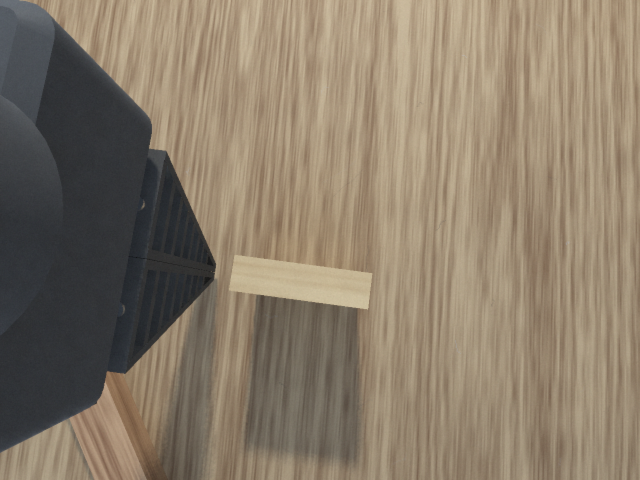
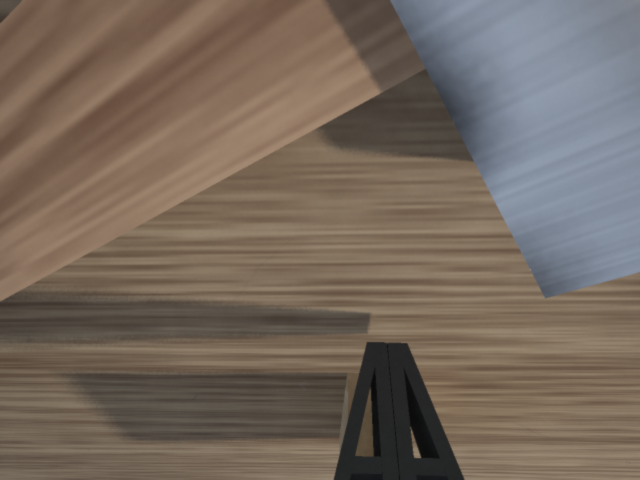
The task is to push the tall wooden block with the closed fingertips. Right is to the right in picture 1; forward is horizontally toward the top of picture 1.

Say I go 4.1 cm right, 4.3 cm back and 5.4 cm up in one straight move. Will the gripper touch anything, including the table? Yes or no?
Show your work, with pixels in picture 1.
Path of the gripper's tip: (206, 271) to (259, 355)
Height above the table: 0.9 cm to 6.3 cm
After 4.0 cm, a finger hits the tall wooden block at (229, 290).
Answer: Yes
